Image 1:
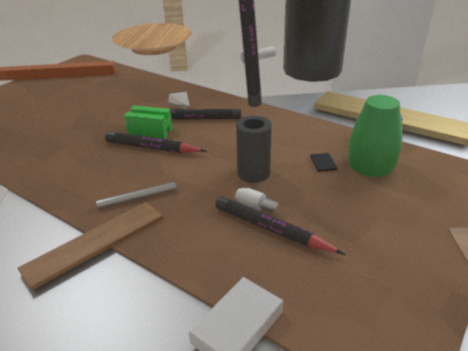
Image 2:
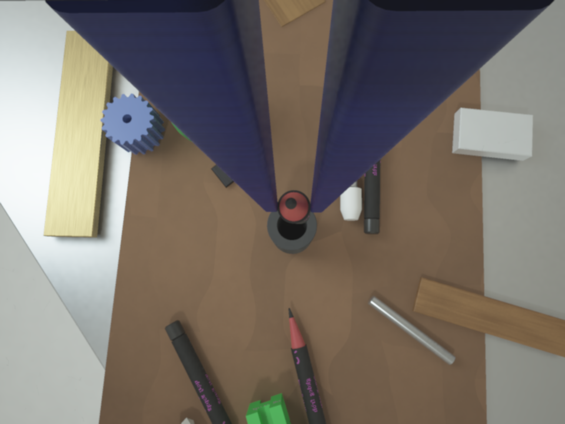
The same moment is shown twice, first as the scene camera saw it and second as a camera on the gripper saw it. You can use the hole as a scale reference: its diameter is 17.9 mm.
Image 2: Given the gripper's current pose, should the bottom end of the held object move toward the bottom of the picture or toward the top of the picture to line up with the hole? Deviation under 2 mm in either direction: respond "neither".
down

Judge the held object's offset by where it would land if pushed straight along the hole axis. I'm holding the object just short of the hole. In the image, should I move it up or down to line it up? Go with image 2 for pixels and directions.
down

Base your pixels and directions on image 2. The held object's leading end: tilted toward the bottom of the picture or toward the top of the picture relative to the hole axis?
up

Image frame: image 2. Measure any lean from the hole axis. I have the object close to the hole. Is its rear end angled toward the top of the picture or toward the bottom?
Bottom

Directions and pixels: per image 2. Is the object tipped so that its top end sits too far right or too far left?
left
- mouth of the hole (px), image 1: (253, 123)
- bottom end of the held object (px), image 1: (255, 104)
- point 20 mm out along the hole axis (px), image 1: (253, 101)
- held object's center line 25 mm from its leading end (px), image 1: (252, 74)
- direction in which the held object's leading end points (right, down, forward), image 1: [0.11, 0.86, 0.50]
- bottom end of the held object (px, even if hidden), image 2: (300, 213)
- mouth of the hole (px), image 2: (292, 225)
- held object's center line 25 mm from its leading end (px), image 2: (298, 212)
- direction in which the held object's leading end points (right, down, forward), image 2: [0.07, 0.03, 1.00]
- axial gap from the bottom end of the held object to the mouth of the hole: 20.1 mm
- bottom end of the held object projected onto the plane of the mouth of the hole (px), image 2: (299, 218)
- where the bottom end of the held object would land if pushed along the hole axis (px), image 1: (255, 127)

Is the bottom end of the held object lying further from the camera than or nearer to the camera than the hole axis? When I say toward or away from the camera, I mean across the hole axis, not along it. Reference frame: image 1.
nearer

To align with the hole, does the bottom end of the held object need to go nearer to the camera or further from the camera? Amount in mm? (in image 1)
further, 5.8 mm
